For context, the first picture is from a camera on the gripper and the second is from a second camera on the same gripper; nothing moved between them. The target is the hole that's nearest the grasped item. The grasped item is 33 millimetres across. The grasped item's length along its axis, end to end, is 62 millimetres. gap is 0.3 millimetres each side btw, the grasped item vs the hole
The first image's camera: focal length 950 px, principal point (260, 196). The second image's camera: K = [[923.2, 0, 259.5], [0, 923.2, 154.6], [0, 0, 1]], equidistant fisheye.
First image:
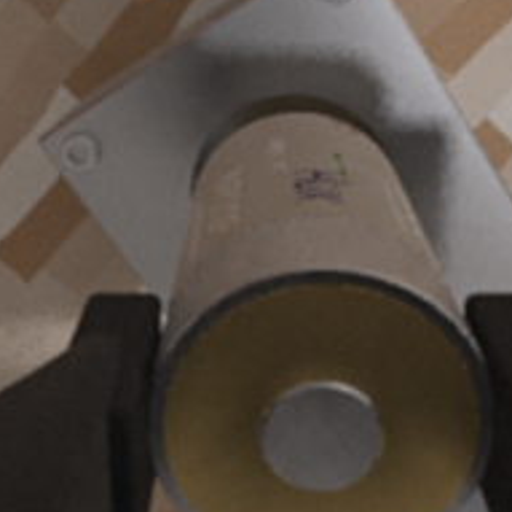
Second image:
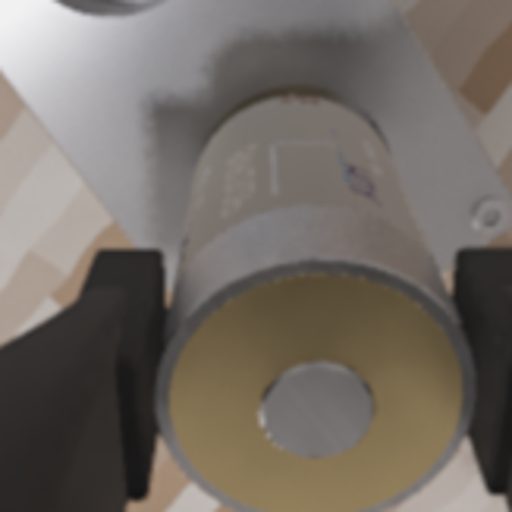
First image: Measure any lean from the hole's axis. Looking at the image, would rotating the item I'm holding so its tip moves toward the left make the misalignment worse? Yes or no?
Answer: Yes

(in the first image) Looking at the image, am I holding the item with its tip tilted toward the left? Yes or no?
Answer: Yes
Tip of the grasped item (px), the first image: (297, 216)
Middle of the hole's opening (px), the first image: (292, 196)
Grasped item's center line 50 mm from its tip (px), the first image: (314, 374)
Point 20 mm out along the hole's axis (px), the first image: (288, 239)
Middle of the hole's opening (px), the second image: (296, 181)
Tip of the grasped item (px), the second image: (295, 195)
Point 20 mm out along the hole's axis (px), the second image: (309, 225)
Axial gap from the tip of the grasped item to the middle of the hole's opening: 8.4 mm
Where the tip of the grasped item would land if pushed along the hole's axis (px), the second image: (290, 178)
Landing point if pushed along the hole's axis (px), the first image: (298, 199)
